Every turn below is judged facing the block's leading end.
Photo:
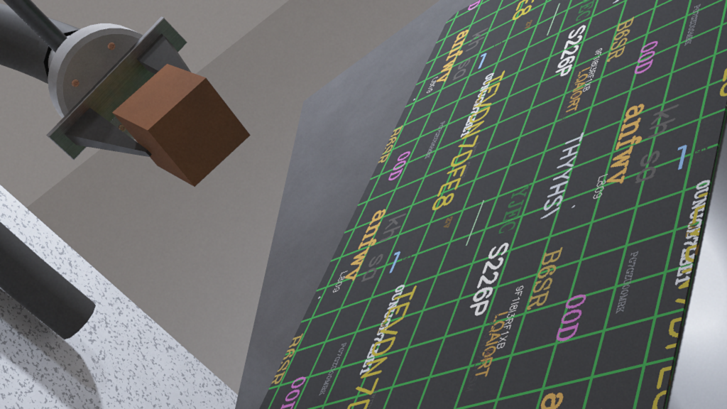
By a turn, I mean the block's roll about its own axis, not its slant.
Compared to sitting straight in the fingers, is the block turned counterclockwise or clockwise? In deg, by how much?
6 degrees clockwise
